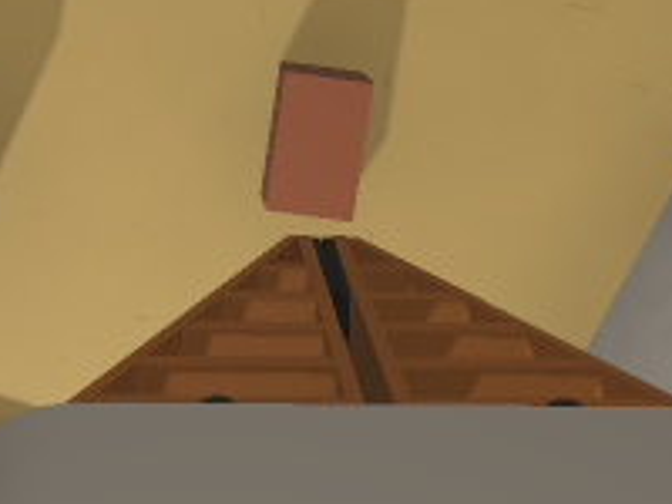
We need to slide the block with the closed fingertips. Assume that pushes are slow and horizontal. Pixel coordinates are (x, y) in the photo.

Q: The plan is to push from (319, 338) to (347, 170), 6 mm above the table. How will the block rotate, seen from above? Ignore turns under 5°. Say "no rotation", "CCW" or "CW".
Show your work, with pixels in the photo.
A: In the photo, it goes mostly up.
The center of mass is at (315, 139).
The push's line passes right of the center of mass.
Pushing up, right of the center of mass, turns it counterclockwise.
Answer: CCW
